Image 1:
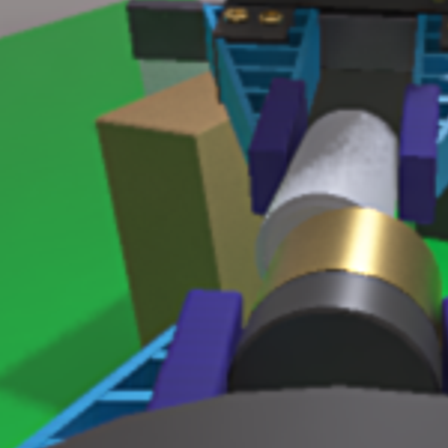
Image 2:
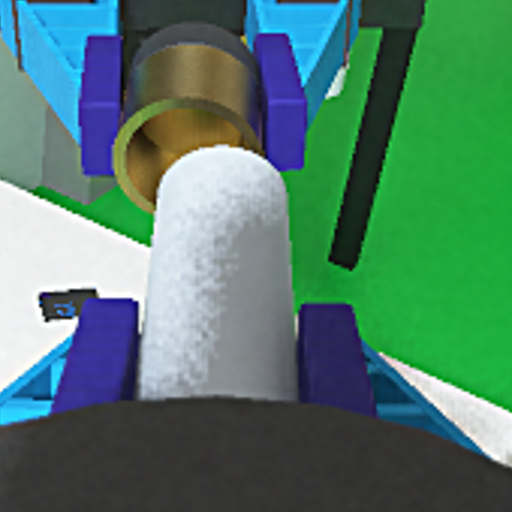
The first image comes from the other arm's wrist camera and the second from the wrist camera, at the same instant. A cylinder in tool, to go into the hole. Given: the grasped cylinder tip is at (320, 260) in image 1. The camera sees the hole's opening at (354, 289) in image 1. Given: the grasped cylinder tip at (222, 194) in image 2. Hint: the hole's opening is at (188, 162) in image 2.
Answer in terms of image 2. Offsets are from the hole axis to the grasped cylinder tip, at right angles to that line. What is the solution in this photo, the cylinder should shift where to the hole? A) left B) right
A
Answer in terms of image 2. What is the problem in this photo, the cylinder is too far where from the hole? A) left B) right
B
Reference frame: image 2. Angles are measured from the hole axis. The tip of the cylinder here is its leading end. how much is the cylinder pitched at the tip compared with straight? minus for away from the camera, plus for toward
+2°
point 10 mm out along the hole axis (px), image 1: (359, 260)
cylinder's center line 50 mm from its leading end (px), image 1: (349, 164)
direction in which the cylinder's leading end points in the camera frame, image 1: [-0.02, 0.28, -0.96]
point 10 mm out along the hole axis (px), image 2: (185, 195)
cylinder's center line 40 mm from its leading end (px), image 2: (217, 372)
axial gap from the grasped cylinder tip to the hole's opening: 9.4 mm
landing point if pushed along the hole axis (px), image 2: (223, 163)
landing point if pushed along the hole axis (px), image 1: (312, 287)
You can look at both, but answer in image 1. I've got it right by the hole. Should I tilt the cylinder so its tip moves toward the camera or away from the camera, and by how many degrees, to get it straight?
Tip away from the camera, 2°
